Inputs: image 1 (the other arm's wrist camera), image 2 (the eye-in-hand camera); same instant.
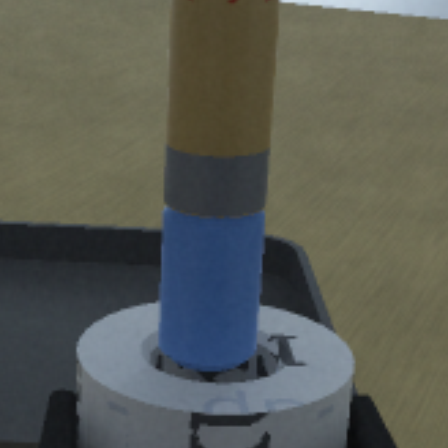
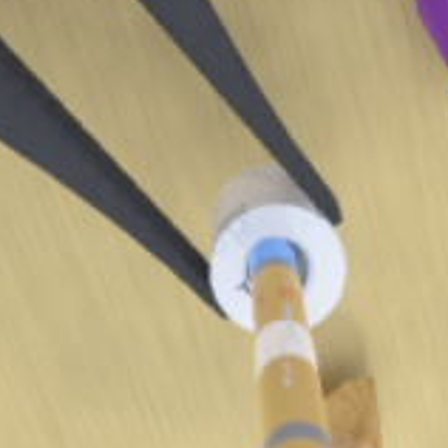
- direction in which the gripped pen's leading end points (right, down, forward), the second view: [-0.02, -0.43, 0.90]
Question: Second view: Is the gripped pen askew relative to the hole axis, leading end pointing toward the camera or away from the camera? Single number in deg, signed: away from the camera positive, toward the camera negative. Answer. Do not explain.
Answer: 0
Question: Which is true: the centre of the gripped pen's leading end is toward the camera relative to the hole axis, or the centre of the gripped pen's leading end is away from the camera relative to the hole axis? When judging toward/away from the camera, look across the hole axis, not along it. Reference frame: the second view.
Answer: toward
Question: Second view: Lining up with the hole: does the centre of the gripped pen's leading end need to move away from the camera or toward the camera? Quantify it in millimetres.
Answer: away, 3.0 mm
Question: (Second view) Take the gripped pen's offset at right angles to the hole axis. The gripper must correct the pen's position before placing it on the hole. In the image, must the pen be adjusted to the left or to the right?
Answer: To the right
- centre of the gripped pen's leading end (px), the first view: (206, 355)
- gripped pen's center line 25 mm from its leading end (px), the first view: (221, 76)
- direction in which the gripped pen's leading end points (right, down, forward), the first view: [-0.01, 0.92, 0.39]
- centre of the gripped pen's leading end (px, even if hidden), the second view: (271, 258)
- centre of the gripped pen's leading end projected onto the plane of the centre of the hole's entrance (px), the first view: (206, 364)
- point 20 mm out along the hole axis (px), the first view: (225, 137)
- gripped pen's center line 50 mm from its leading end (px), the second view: (284, 349)
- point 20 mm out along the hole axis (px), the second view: (282, 304)
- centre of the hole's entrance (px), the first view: (214, 350)
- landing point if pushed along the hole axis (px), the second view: (271, 257)
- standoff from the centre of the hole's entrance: 0.9 mm
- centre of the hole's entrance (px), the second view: (278, 271)
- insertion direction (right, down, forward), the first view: [-0.01, 0.92, 0.39]
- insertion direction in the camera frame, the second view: [-0.02, -0.43, 0.90]
